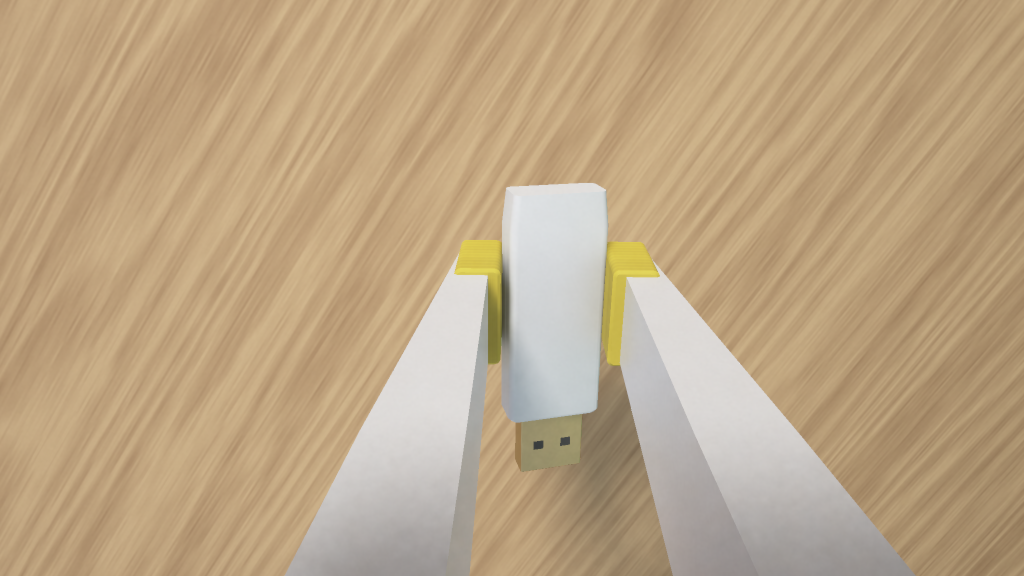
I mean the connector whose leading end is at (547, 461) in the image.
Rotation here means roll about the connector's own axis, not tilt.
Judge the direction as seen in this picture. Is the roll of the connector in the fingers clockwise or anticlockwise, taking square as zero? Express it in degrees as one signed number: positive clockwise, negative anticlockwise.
-15
